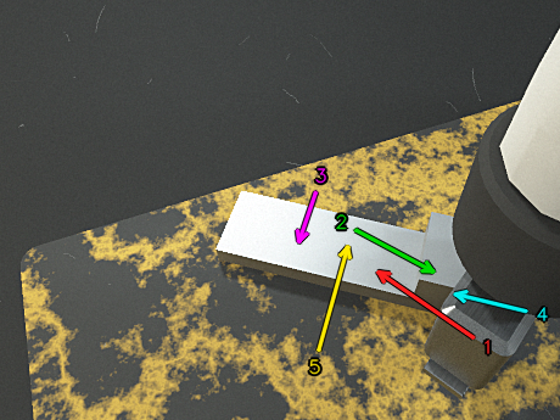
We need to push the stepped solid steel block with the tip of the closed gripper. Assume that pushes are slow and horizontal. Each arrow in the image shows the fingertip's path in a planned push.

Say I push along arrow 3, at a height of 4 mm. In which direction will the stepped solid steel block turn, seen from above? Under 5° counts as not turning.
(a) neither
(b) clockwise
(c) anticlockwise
c
